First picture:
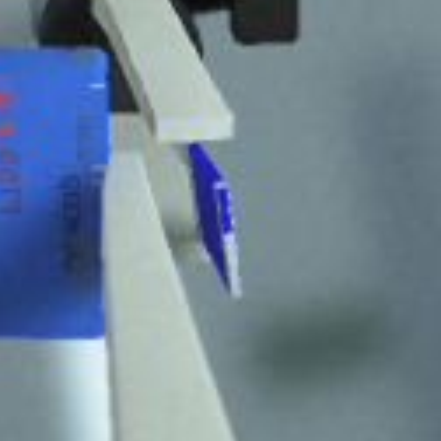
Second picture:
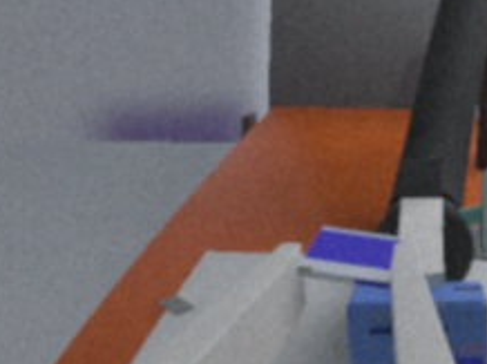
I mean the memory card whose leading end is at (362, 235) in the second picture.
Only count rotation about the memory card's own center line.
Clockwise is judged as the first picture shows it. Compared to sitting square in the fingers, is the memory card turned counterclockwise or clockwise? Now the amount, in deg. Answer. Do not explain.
counterclockwise, 8.9 deg

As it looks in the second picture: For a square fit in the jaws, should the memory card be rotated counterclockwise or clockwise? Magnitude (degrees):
counterclockwise, 8.9 deg

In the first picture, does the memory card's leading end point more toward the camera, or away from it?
toward

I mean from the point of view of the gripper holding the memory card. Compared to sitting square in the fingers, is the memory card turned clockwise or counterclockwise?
clockwise

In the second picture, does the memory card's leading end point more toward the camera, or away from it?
away

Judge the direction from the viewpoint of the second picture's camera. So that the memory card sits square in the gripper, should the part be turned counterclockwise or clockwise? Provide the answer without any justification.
counterclockwise
